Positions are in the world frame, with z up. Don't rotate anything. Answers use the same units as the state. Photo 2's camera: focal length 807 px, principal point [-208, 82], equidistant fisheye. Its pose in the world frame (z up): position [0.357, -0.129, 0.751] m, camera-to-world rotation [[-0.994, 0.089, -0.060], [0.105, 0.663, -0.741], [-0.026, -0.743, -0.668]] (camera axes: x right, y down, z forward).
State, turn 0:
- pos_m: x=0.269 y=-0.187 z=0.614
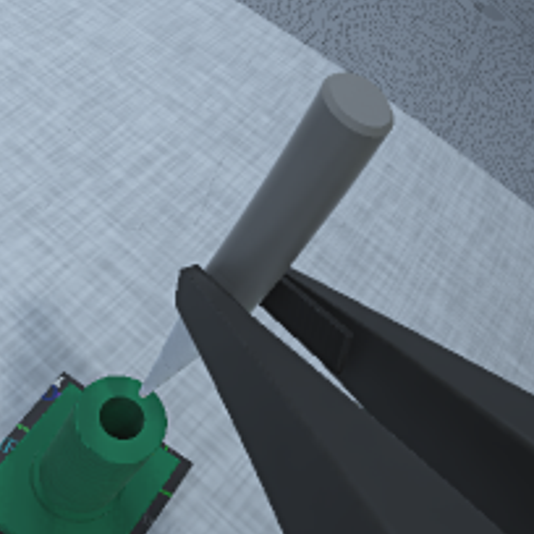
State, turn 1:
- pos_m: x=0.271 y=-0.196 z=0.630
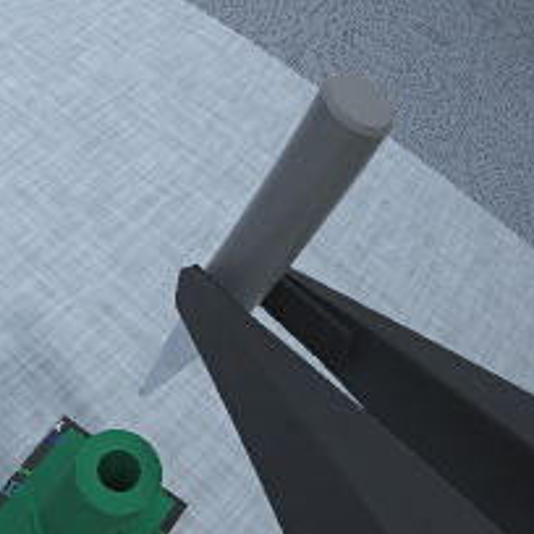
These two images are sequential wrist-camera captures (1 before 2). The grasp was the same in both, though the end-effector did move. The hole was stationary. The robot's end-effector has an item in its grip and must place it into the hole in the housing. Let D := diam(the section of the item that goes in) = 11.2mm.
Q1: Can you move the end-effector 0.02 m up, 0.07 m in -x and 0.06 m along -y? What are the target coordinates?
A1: x=0.201 y=-0.256 z=0.650
